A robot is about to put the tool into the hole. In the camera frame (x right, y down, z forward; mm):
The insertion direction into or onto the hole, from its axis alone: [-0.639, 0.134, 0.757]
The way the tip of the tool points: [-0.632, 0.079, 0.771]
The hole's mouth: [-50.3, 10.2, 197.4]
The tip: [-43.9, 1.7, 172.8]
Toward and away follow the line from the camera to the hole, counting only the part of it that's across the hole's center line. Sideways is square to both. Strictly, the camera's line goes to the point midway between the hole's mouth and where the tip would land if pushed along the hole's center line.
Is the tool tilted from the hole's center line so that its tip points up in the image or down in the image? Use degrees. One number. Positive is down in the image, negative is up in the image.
-3
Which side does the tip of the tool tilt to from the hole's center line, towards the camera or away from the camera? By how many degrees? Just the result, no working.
away, 1°
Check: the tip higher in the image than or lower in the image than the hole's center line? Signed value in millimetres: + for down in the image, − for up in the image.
-7.5
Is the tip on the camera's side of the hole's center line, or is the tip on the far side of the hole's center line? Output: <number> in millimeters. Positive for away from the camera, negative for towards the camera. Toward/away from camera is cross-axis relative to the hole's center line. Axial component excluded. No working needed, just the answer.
-9.7
